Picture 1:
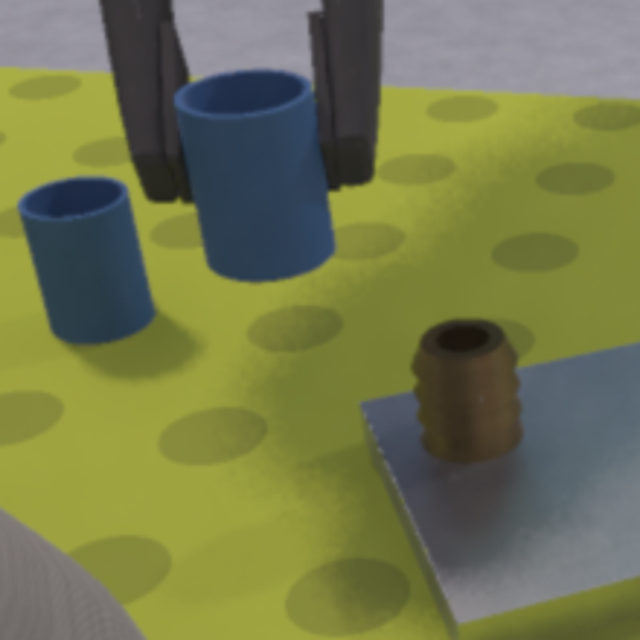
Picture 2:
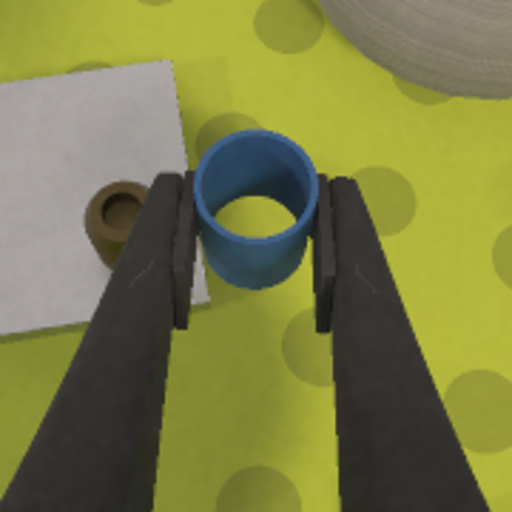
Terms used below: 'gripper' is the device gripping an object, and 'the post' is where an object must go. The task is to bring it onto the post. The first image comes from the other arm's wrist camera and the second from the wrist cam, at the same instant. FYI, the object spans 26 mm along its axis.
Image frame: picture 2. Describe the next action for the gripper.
Move the object 24 mm left and 16 mm farther from the camera. Then push it straight on.
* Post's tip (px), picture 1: (462, 338)
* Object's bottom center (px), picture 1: (271, 254)
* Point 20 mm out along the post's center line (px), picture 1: (450, 222)
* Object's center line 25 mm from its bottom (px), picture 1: (245, 100)
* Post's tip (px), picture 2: (121, 210)
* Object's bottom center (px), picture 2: (254, 239)
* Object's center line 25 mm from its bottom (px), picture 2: (256, 188)
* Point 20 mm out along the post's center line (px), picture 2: (106, 171)
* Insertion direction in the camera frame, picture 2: [-0.01, 0.34, 0.94]
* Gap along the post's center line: 13 mm
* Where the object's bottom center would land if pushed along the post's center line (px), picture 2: (253, 260)
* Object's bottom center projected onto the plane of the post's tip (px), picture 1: (284, 327)
